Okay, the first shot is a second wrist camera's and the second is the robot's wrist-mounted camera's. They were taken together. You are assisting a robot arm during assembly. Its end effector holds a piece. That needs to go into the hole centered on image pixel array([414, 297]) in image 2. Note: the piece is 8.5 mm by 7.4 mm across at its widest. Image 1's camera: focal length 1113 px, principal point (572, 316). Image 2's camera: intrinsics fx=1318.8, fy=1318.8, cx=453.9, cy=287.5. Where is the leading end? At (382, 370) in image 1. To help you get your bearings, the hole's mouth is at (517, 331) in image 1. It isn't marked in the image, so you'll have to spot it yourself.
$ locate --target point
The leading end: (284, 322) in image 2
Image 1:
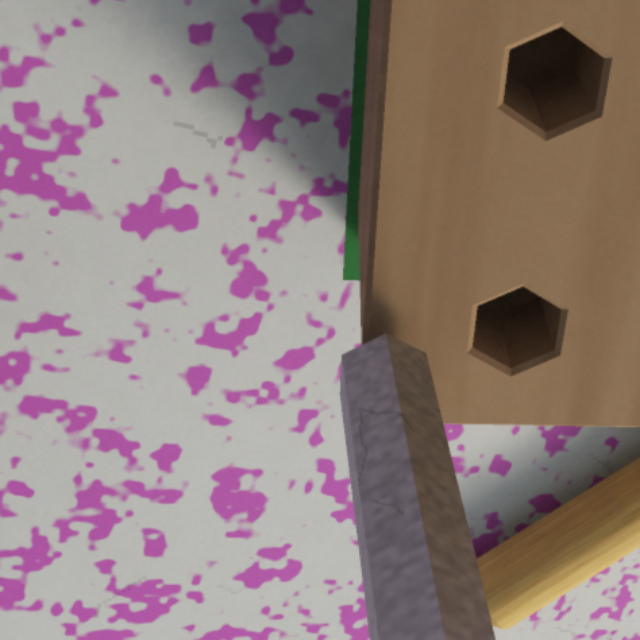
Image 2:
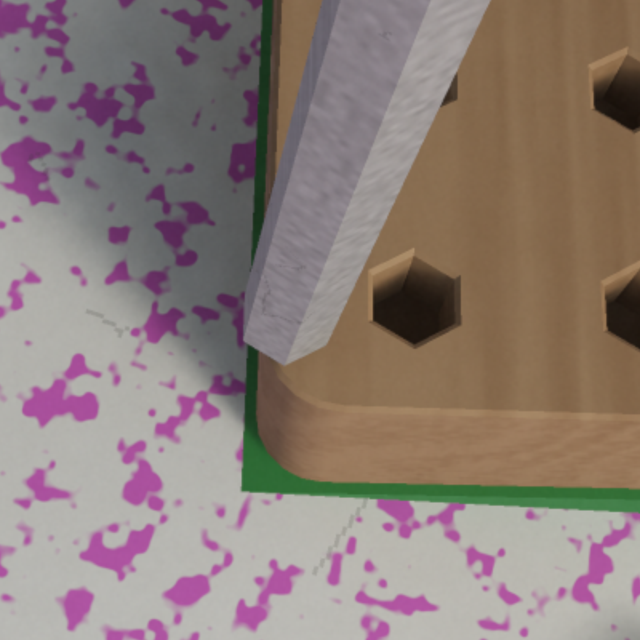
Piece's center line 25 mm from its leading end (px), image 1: (418, 572)
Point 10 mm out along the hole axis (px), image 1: (533, 395)
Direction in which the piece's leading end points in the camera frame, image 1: [-0.24, -0.53, 0.81]
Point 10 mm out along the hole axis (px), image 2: (430, 257)
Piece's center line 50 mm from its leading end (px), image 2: (391, 28)
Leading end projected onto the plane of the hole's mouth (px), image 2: (283, 328)
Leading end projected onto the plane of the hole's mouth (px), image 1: (381, 359)

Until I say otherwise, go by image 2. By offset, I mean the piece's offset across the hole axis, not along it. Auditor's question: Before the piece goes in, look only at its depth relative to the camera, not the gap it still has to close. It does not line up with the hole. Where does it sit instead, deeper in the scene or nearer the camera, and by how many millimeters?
Nearer the camera, 6.2 mm

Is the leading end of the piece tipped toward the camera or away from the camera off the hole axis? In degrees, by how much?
Toward, 0.9°

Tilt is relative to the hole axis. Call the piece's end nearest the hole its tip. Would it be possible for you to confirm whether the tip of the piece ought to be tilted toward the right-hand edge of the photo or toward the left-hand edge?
It ought to be tilted toward the right-hand edge.

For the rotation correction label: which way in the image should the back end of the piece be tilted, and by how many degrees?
Left, 4.1°

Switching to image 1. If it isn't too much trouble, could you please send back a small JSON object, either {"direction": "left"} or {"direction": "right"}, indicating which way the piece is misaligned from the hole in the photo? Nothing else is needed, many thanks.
{"direction": "left"}

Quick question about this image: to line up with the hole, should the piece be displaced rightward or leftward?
It should be displaced rightward.

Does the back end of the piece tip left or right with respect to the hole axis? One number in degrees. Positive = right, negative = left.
4.1

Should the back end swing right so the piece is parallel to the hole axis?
No
